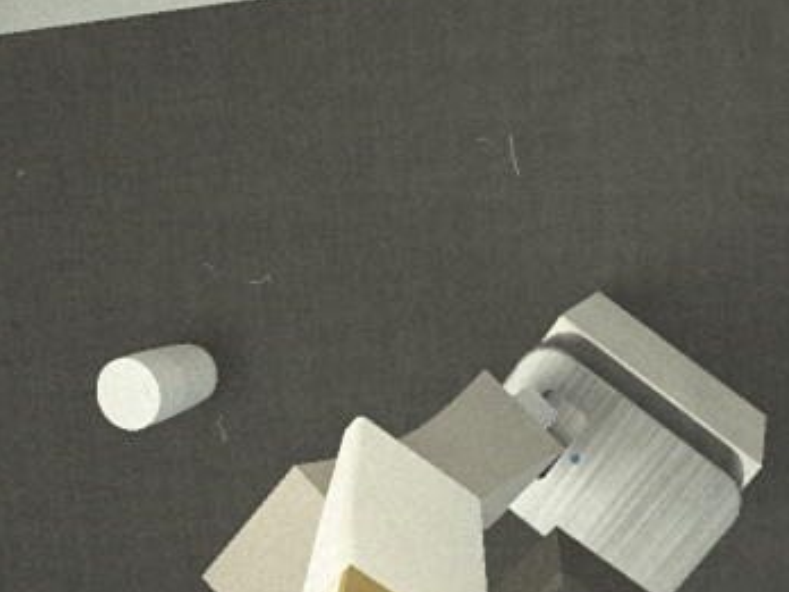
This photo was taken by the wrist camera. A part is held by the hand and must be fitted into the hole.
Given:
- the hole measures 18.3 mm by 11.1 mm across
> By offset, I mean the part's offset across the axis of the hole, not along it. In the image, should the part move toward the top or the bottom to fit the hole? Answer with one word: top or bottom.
bottom
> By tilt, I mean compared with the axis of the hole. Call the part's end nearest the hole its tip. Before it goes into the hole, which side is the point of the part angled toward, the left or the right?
It's angled toward the right.
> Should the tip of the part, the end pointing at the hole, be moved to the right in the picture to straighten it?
No
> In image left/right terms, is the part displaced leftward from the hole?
Yes
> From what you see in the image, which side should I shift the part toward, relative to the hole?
The right
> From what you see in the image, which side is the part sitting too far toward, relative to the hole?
The left
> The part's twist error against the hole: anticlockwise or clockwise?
The twist error is clockwise.
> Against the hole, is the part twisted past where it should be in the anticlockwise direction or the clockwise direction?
clockwise
